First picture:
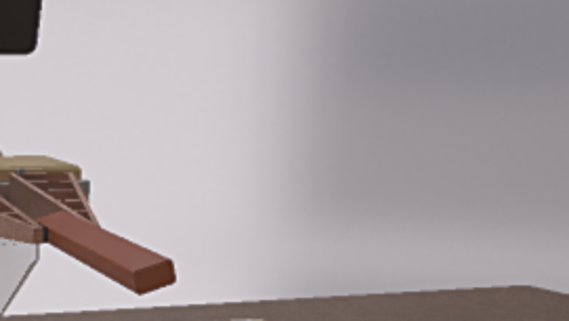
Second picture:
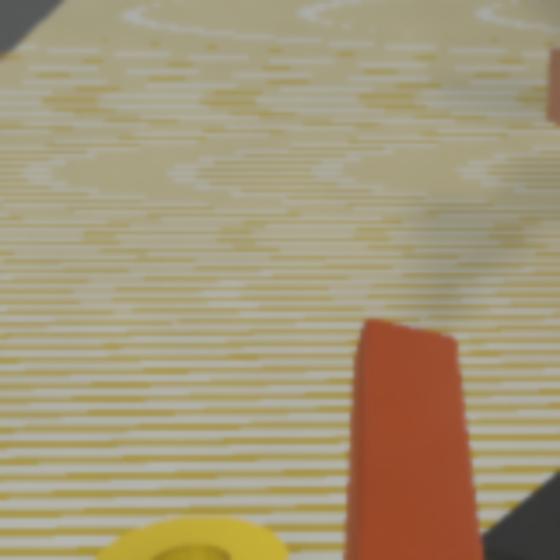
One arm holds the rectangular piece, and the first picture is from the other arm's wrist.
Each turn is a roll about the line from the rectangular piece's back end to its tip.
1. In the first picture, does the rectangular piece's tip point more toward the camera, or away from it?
Toward
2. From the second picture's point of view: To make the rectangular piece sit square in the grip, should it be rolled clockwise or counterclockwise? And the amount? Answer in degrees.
Counterclockwise, 15.3°
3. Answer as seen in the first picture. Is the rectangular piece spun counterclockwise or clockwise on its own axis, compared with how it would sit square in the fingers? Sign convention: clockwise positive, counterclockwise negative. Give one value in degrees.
-15.3
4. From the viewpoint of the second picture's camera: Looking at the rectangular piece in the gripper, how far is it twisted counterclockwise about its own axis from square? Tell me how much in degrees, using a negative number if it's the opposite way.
-15.3
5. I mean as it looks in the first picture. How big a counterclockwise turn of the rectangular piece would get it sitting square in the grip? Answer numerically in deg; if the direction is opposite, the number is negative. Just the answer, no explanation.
-15.3
